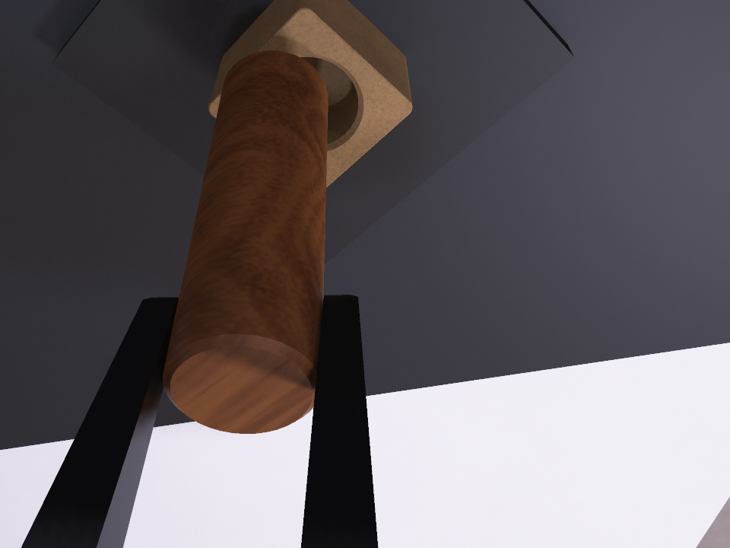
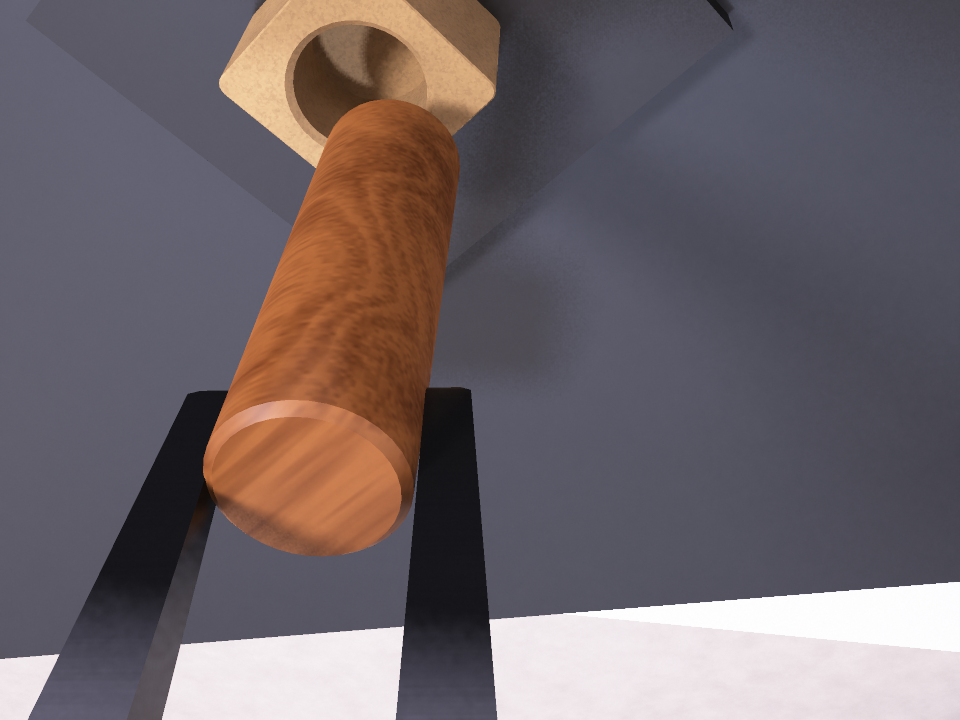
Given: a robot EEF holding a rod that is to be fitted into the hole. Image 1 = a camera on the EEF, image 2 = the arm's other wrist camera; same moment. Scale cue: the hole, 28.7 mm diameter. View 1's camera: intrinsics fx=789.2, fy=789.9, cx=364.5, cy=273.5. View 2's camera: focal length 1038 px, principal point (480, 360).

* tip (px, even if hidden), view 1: (275, 95)

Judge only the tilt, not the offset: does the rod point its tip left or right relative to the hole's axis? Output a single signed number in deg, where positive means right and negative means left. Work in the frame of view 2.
+1
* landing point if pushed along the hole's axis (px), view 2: (399, 133)
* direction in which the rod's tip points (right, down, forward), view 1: [-0.02, -0.69, 0.72]
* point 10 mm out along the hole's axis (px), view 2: (352, 115)

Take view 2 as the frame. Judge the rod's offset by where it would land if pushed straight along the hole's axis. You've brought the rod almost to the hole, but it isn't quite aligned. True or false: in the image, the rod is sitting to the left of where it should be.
False
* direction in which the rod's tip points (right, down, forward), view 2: [0.05, -0.59, 0.80]
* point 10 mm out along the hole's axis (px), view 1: (307, 123)
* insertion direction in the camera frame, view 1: [-0.02, -0.64, 0.77]
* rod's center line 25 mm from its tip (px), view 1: (269, 149)
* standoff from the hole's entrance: 12 mm
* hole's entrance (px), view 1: (308, 106)

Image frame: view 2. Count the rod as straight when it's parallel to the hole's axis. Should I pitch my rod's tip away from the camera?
No.

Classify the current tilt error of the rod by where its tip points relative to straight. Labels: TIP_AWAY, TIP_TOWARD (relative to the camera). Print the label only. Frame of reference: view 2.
TIP_AWAY
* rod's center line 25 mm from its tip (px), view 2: (378, 218)
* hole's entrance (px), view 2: (359, 92)
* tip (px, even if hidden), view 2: (393, 160)

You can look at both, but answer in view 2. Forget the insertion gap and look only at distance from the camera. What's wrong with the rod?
Too far from the camera.

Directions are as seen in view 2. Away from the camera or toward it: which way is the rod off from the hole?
away
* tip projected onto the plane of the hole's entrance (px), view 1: (278, 76)
